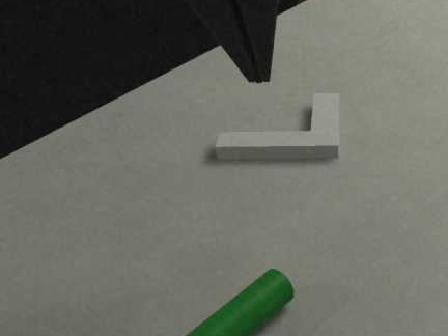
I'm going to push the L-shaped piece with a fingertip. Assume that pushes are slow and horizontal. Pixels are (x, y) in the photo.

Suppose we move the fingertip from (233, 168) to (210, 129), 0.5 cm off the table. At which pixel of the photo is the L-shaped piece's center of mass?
(297, 133)

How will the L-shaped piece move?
It slides, and turns clockwise by about 30° (seen from above).
